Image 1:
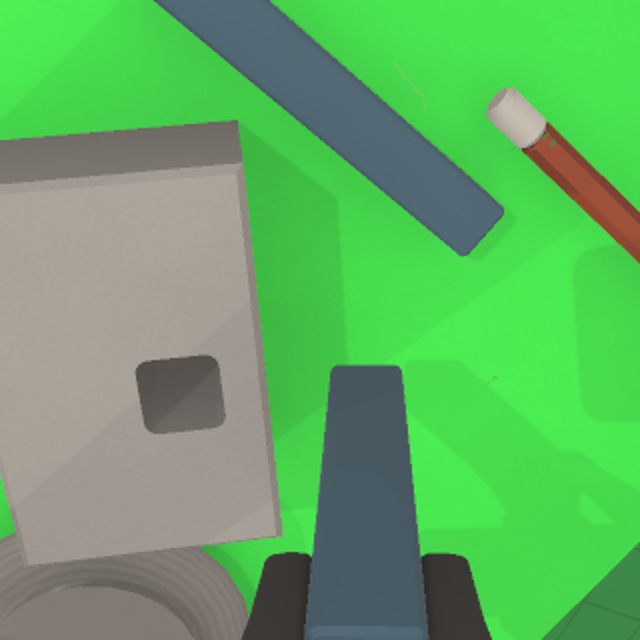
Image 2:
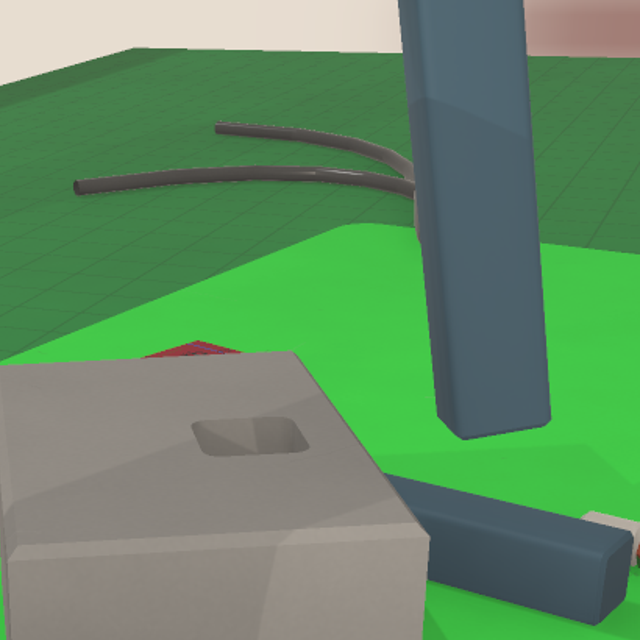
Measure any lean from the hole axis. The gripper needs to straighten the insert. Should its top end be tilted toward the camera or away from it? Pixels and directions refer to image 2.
toward
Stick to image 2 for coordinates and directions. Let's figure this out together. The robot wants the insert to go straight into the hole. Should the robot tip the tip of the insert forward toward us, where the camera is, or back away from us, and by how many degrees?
Back away from us, 2 degrees.
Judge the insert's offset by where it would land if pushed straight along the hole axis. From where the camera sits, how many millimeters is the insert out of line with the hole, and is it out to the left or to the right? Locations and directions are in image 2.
32.5 mm, to the right
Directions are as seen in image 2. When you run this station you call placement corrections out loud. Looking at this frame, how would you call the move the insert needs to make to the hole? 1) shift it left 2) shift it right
1
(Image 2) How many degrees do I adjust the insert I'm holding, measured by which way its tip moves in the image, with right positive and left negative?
-9°
